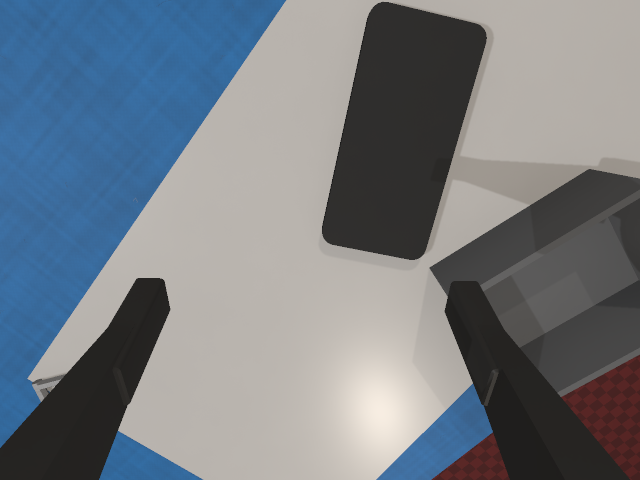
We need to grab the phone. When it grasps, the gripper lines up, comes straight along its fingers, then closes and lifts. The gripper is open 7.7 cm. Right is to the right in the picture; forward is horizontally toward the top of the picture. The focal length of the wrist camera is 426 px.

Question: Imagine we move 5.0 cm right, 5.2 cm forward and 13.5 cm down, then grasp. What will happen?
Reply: The fingers miss it, and close on air.

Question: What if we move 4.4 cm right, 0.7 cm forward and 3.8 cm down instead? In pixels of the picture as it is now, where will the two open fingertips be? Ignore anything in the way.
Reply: (323, 233) and (536, 235)

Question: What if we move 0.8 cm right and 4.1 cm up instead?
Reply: (139, 385) and (557, 387)

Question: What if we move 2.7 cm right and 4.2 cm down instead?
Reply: (279, 247) and (484, 250)

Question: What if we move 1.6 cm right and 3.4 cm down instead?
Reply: (245, 254) and (462, 256)

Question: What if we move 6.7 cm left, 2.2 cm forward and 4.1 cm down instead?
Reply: (6, 191) and (229, 194)

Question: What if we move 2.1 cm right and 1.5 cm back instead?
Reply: (246, 341) and (513, 343)

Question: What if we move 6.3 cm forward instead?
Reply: (140, 43) and (469, 50)
